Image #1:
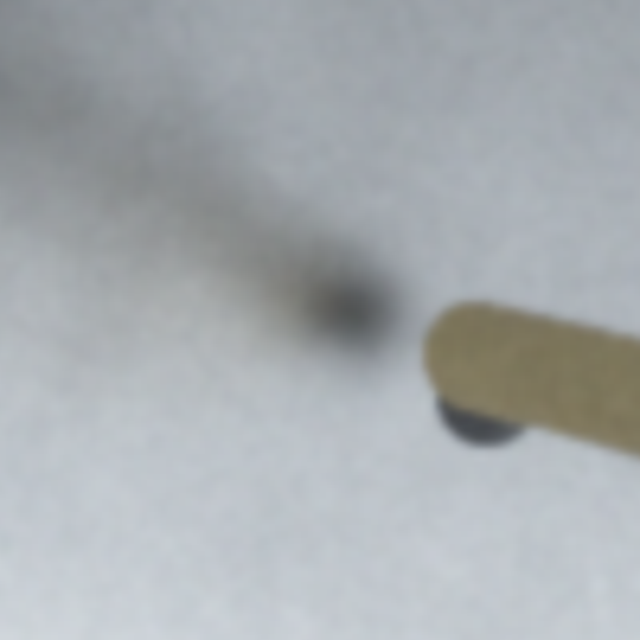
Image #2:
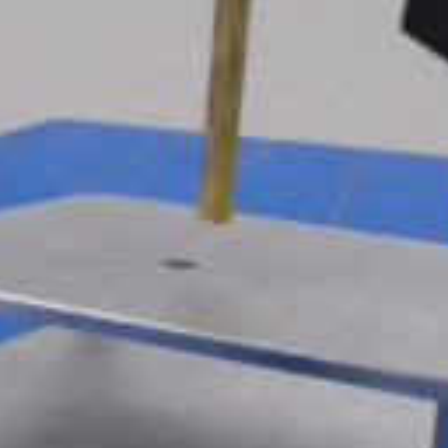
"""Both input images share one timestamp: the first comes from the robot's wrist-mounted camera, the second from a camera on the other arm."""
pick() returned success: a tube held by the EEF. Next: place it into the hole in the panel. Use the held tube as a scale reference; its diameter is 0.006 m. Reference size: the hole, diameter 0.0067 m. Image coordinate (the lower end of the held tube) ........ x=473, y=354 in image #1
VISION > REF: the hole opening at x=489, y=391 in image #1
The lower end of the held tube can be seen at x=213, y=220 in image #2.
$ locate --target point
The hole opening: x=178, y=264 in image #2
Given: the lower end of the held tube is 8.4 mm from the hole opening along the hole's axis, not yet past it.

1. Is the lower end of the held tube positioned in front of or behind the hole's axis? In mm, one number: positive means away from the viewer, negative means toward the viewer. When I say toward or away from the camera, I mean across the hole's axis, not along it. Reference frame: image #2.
-0.2
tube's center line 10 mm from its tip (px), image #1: x=549, y=373
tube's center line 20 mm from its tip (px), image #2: x=223, y=107
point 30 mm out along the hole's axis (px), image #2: x=192, y=95
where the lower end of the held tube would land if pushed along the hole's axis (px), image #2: x=209, y=267
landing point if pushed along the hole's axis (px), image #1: x=413, y=338
